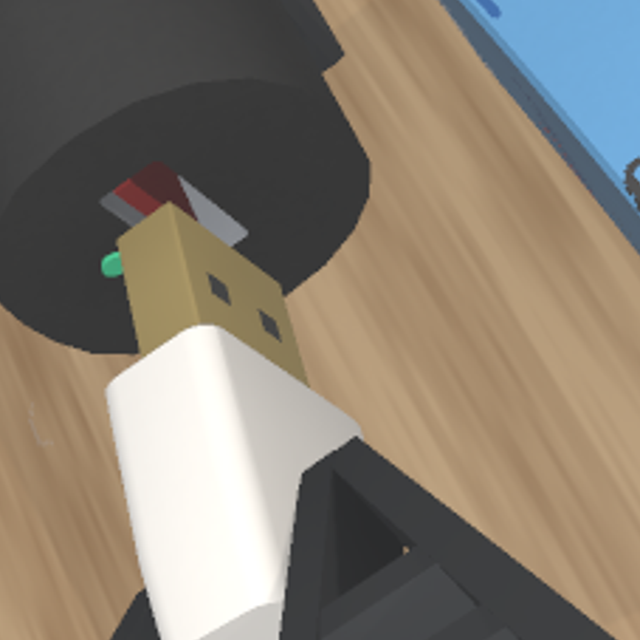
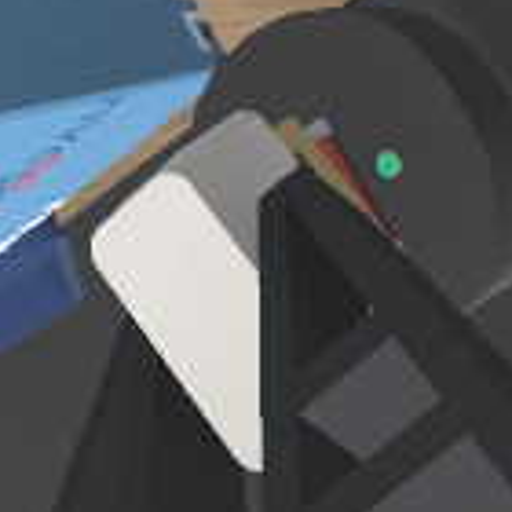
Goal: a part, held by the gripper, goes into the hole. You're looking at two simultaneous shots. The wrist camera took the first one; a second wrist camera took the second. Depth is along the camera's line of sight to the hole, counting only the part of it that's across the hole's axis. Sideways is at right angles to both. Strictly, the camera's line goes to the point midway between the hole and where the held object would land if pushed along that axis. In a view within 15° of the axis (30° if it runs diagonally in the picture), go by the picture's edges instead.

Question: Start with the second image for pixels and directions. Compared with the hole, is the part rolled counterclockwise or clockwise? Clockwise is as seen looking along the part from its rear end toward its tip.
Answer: counterclockwise
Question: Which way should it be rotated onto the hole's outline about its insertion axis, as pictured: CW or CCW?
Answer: CW
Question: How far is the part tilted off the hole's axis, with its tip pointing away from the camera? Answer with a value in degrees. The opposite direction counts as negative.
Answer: 7
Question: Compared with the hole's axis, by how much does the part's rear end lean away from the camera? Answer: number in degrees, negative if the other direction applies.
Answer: -7
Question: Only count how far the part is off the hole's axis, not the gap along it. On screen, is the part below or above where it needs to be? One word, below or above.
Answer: above
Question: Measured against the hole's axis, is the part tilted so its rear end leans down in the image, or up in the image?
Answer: down
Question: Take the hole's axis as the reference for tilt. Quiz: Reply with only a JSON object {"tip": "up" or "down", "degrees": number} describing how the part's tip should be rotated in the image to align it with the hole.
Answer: {"tip": "down", "degrees": 9}
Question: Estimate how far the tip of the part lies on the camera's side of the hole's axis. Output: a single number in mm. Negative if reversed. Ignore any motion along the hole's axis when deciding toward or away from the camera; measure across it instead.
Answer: -0.1
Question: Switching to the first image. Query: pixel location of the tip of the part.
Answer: [200, 260]
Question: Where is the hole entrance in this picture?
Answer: [177, 217]
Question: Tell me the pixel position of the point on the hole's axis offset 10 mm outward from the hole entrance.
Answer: [230, 336]
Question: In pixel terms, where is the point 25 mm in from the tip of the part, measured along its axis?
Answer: [284, 588]
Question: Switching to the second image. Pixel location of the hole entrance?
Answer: [340, 197]
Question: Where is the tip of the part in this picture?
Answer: [320, 191]
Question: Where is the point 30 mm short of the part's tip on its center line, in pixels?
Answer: [213, 317]
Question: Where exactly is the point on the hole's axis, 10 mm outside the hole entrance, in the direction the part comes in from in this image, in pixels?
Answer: [293, 216]
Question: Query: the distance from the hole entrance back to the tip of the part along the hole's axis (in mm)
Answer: 3.2 mm
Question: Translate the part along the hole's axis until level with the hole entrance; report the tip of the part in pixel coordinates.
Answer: [335, 186]
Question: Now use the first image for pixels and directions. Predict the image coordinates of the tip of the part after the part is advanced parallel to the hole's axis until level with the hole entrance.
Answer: [183, 224]
